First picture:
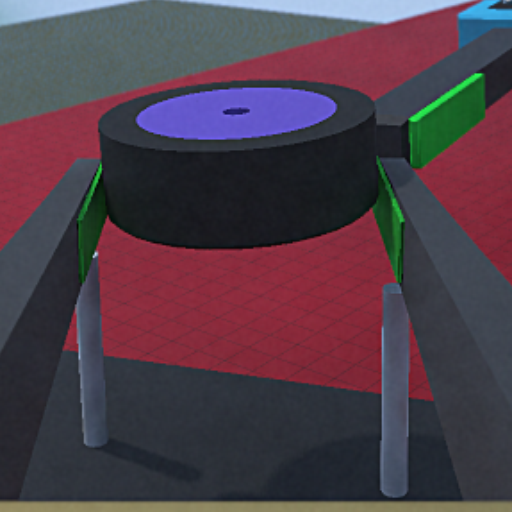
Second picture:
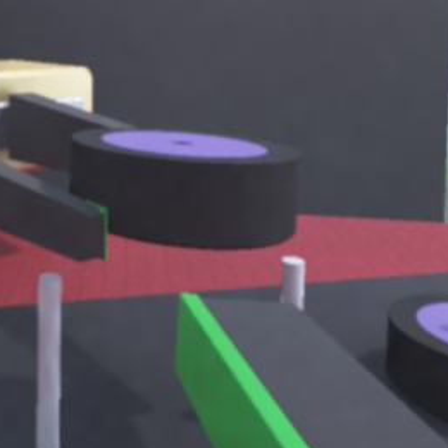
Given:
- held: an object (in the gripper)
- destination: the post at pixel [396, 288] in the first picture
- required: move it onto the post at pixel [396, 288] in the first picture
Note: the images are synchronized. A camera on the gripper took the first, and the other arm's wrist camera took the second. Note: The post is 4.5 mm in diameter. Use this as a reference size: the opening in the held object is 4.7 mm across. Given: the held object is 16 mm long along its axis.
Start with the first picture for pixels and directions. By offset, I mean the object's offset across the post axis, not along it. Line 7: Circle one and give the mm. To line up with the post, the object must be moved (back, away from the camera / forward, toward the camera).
Forward, toward the camera, 9.2 mm
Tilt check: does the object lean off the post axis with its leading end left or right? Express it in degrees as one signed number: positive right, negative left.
2.5
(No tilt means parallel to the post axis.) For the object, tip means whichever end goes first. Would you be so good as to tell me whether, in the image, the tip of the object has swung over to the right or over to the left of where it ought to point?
It has swung 2.5° over to the right.
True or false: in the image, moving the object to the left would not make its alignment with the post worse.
False
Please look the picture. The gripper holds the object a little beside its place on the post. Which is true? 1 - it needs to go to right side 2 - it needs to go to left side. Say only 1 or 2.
1
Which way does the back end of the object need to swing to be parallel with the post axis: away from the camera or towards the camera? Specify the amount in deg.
0.3 degrees away
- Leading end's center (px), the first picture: (242, 201)
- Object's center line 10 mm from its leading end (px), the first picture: (238, 145)
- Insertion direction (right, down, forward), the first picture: [0.02, 0.97, 0.23]
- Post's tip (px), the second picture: (50, 277)
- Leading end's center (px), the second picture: (178, 217)
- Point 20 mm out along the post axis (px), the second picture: (51, 182)
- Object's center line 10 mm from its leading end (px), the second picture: (180, 170)
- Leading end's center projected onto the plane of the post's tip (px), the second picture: (176, 272)
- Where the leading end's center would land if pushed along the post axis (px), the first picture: (244, 266)
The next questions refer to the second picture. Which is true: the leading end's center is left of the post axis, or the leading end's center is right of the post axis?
Right
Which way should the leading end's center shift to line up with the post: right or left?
Left
